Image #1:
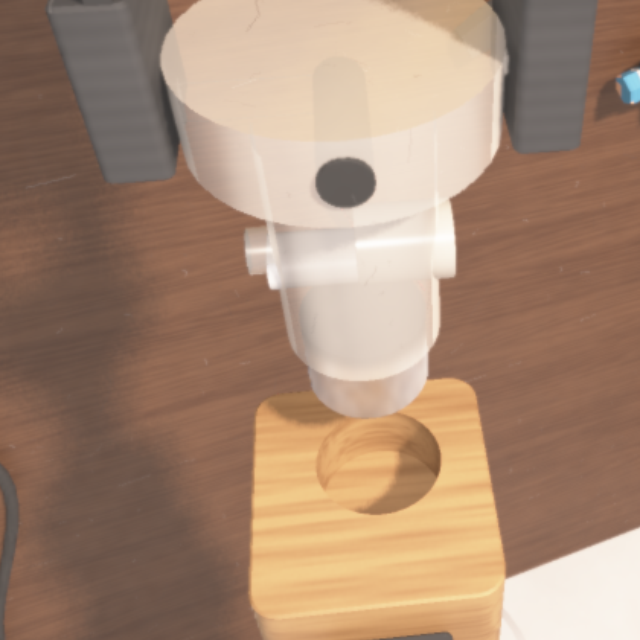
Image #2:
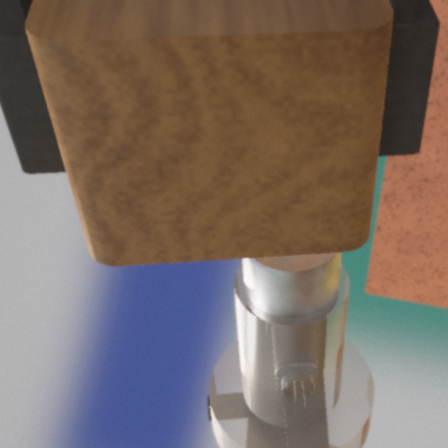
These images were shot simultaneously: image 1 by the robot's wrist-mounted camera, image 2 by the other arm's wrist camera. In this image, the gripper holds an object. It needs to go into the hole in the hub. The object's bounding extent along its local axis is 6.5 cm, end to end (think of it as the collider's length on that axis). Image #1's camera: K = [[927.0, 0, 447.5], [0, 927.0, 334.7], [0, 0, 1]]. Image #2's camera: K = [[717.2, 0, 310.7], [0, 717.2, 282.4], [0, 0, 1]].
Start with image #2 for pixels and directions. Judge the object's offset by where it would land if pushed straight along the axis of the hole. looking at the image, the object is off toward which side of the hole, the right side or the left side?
the right side
